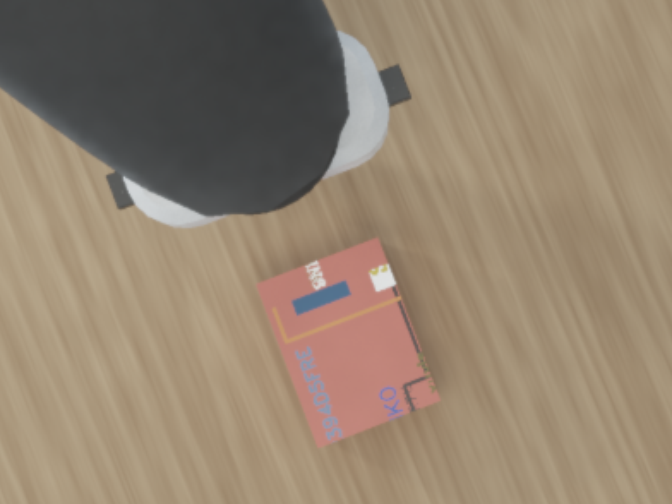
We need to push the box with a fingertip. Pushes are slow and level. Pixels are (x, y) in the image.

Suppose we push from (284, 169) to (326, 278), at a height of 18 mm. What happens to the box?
It slides along with almost no turn.
